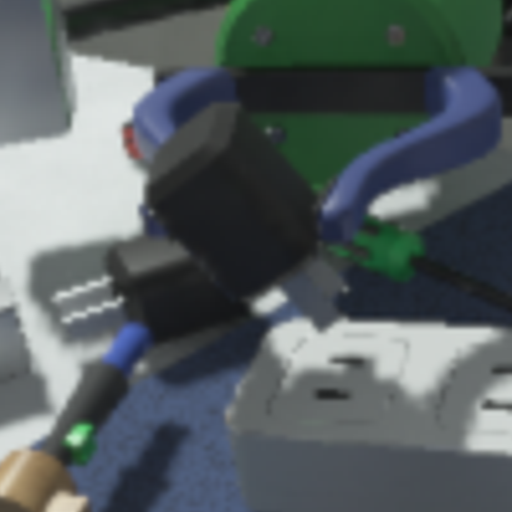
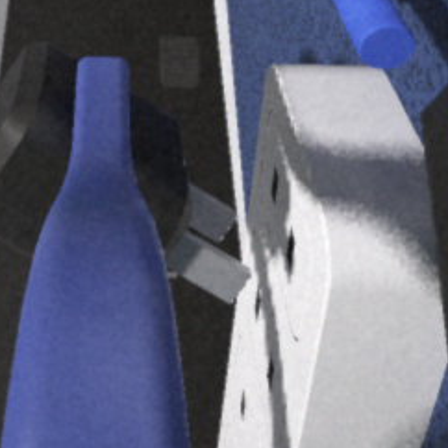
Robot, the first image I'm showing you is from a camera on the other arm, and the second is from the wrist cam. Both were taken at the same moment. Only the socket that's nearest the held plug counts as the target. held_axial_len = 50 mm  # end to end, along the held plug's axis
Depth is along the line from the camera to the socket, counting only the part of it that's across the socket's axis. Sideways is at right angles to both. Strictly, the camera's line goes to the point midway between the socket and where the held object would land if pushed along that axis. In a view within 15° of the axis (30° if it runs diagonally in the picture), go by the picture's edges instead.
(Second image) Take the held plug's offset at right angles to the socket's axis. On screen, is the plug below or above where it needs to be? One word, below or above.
below

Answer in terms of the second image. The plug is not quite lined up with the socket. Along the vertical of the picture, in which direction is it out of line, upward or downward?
Downward

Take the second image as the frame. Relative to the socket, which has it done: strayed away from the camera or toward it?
toward

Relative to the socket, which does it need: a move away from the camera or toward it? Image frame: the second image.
away

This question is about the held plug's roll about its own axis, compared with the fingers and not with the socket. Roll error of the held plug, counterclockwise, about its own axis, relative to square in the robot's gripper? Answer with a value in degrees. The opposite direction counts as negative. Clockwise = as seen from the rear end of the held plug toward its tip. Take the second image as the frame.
16

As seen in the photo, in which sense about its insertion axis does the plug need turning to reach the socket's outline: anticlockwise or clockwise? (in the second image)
clockwise

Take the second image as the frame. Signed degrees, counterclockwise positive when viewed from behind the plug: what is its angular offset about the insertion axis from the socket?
+13

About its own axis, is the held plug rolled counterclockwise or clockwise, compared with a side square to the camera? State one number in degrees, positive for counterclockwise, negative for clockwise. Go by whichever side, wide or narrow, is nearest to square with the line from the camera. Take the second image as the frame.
-33

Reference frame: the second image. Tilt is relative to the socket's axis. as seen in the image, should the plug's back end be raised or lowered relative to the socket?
it should be lowered.

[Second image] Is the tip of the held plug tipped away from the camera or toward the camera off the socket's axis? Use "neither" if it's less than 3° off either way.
Away
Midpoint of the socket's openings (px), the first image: [339, 377]
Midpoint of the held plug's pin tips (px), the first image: [333, 309]
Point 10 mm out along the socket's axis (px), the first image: [334, 338]
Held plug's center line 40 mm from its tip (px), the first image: [213, 177]
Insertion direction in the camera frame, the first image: [0.08, 0.78, 0.63]
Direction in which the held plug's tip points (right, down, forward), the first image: [0.59, 0.62, 0.51]
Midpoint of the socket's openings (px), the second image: [282, 215]
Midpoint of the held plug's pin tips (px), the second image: [234, 255]
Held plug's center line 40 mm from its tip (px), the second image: [42, 142]
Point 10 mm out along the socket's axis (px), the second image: [230, 214]
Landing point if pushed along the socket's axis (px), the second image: [297, 256]
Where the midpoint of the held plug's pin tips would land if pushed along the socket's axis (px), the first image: [339, 351]
